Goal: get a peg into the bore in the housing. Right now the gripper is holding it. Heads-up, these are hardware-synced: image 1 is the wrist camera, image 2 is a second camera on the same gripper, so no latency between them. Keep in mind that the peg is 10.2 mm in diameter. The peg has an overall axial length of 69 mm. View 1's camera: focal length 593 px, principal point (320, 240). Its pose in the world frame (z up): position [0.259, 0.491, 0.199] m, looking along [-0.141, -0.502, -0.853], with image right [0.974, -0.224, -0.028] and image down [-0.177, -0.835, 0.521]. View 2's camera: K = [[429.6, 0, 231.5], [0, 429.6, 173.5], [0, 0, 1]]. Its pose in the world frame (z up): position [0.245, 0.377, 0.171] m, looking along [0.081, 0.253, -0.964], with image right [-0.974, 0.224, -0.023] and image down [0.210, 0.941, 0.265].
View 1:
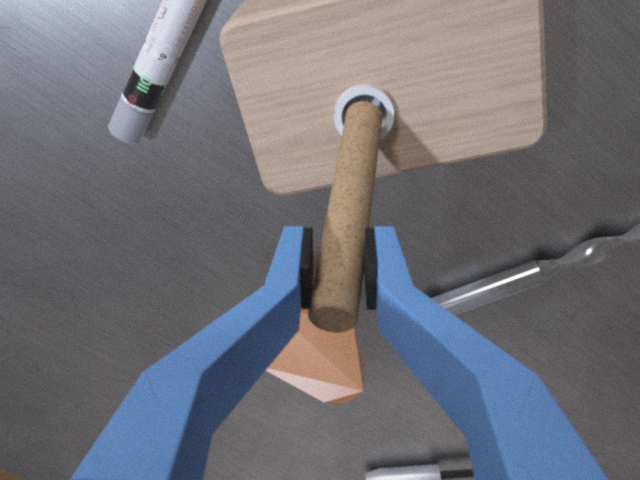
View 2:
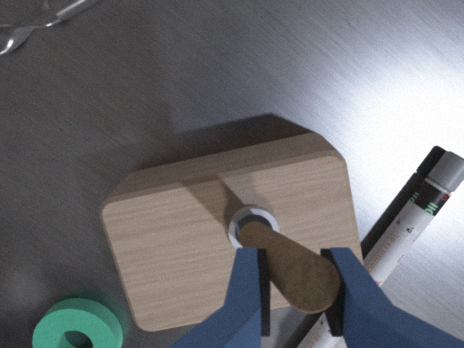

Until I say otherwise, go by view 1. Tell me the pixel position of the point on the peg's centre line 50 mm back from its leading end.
(343, 250)

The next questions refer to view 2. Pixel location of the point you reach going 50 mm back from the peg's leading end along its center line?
(287, 264)

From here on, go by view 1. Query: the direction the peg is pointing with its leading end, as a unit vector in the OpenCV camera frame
[0.14, -0.74, 0.66]

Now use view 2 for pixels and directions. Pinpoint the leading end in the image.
(254, 236)

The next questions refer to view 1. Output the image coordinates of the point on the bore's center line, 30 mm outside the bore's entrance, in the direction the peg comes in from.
(368, 160)

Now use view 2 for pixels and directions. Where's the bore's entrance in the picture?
(253, 232)

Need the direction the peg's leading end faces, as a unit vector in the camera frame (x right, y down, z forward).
[-0.09, 0.03, 1.00]

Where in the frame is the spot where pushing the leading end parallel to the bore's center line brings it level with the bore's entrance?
(253, 234)

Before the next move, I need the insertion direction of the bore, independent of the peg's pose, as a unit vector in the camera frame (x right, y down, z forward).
[0.02, -0.26, 0.96]

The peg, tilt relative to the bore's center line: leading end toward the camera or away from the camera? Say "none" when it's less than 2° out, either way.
away

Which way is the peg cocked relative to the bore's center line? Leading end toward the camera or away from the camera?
away

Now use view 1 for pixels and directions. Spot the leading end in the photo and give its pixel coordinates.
(364, 115)

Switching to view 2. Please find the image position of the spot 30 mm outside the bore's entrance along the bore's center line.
(256, 276)

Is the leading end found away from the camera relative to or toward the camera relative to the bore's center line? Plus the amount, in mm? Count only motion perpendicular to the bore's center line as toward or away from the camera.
away, 0.9 mm

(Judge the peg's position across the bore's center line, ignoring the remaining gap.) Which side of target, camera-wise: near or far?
Far.

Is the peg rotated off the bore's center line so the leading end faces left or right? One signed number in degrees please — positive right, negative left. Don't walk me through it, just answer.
-8

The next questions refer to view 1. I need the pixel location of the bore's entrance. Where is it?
(364, 116)

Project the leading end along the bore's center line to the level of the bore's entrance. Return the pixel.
(364, 113)

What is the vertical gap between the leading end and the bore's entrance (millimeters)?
1.6 mm
